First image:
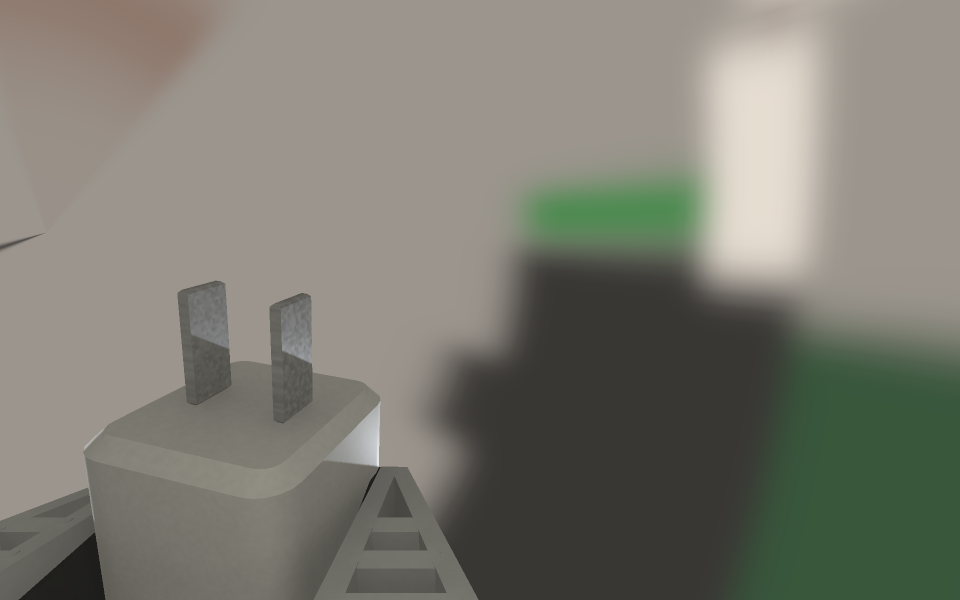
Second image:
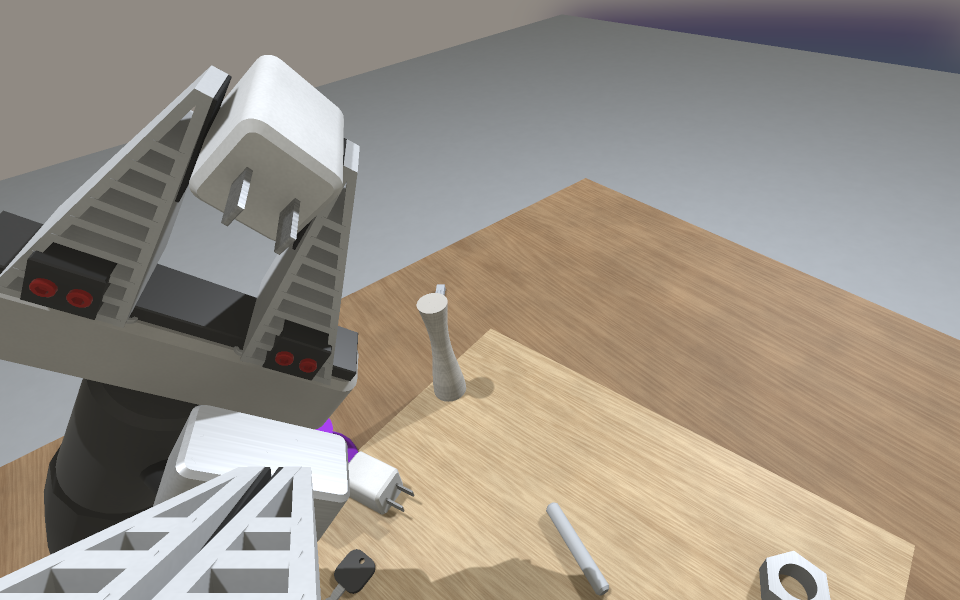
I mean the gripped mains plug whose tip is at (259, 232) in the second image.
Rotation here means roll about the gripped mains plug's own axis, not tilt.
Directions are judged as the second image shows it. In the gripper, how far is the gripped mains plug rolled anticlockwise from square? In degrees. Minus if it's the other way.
-14
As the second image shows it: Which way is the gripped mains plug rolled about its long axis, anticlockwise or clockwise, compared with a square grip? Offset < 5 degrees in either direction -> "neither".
Clockwise
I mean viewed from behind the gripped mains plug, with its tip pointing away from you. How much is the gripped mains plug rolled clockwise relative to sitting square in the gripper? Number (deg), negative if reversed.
-14
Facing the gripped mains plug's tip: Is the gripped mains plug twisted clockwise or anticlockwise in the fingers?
Clockwise
